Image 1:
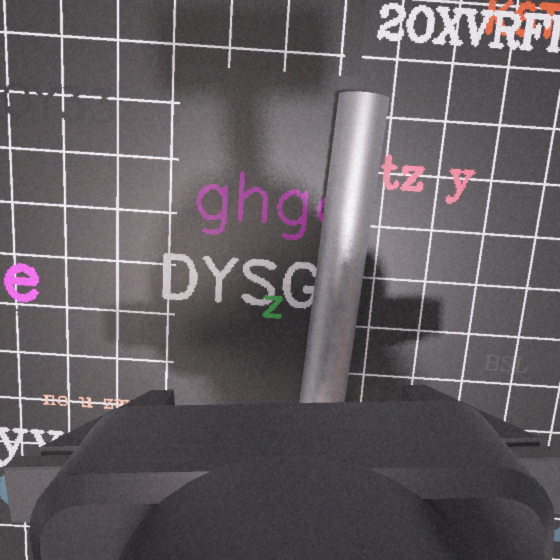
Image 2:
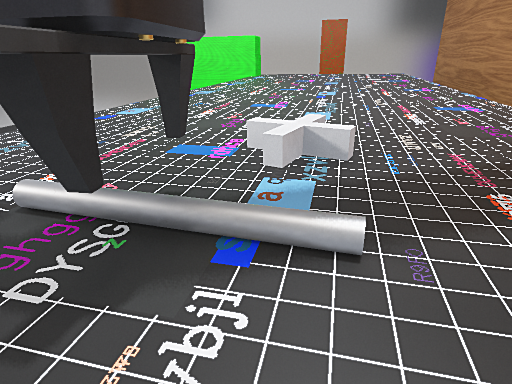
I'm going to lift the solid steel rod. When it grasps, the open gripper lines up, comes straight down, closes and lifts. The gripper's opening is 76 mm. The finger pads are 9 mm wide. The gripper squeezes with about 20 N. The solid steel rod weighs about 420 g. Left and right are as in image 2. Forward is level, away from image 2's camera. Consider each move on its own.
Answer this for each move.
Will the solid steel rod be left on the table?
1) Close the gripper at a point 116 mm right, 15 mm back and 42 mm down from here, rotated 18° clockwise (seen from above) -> Yes.
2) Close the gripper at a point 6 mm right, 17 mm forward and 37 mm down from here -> No.
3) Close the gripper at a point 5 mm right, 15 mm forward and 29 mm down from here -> Yes.
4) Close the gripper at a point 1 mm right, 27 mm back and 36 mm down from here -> Yes.
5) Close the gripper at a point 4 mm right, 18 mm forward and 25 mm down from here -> Yes.
